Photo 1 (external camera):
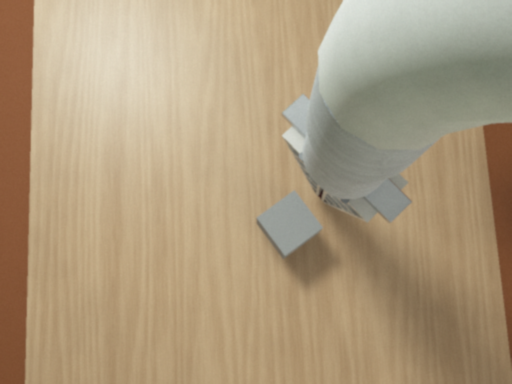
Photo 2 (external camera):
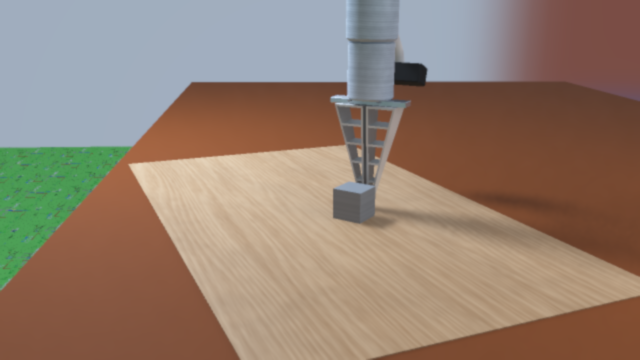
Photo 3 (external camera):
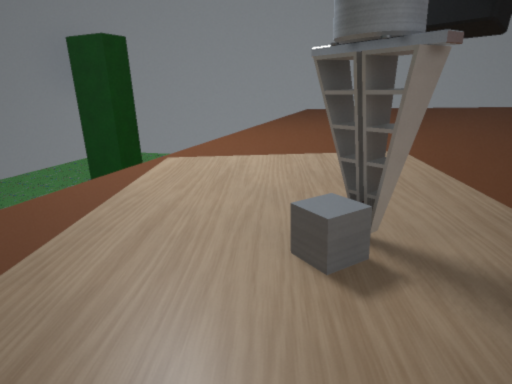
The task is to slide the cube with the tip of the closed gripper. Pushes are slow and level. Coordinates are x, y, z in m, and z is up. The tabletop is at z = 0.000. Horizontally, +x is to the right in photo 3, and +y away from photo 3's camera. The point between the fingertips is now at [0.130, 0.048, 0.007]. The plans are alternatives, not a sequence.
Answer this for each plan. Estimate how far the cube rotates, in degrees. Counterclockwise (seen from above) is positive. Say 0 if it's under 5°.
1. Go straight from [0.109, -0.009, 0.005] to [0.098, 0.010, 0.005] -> -13
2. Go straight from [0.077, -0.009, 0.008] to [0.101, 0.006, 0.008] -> 19
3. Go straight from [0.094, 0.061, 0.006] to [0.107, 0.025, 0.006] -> -35
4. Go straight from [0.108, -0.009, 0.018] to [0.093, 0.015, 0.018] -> -27
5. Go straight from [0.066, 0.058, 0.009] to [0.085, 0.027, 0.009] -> 22
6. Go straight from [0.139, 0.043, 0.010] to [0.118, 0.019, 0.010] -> -13
